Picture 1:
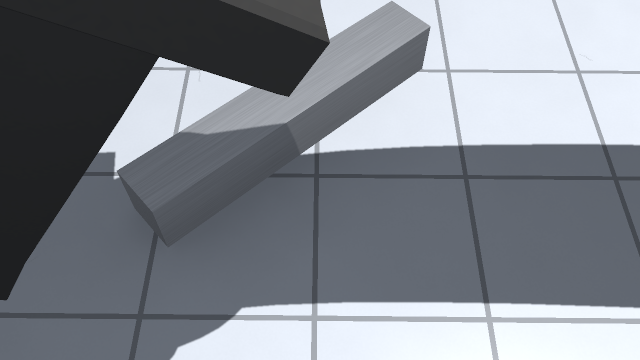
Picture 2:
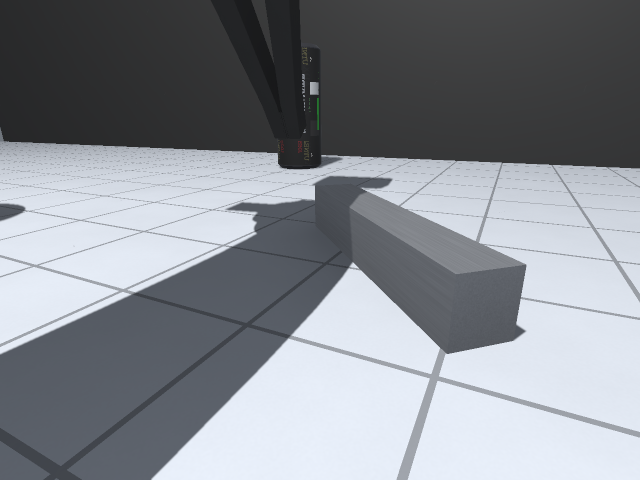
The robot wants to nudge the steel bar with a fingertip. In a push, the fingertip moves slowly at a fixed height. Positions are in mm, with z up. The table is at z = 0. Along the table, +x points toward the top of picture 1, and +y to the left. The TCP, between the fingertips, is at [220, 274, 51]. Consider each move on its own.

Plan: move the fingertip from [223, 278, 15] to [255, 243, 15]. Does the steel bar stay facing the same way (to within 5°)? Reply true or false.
true

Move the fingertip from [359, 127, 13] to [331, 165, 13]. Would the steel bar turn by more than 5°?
No
